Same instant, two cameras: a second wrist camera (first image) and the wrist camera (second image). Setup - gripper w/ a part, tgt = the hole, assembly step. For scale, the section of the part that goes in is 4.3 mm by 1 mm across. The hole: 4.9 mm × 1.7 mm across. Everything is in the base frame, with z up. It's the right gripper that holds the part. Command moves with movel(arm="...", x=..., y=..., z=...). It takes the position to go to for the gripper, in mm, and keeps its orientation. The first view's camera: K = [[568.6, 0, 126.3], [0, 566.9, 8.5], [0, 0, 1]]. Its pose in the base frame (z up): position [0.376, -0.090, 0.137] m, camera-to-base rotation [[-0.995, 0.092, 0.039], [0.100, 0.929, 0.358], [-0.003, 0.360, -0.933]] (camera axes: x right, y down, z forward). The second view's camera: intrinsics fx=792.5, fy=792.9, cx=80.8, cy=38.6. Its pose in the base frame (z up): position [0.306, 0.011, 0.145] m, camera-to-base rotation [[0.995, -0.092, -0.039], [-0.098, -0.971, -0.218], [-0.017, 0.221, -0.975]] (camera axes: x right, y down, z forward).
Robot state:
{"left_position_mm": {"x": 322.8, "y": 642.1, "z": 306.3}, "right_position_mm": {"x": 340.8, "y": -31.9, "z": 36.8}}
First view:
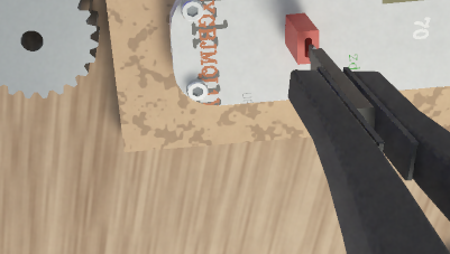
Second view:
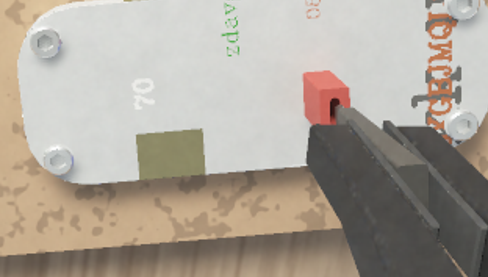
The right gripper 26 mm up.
movel(arm="right", x=340.8, y=-31.9, z=62.8)
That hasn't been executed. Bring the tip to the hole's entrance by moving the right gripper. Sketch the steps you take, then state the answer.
Now at {"x": 340.8, "y": -31.9, "z": 36.8}
Move by {"x": 0.0, "y": -0.1, "z": -1.4}
x: 340.8 + 0.0 = 340.8
y: -31.9 - 0.1 = -32.0
z: 36.8 - 1.4 = 35.4
So: movel(arm="right", x=340.8, y=-32.0, z=35.4)
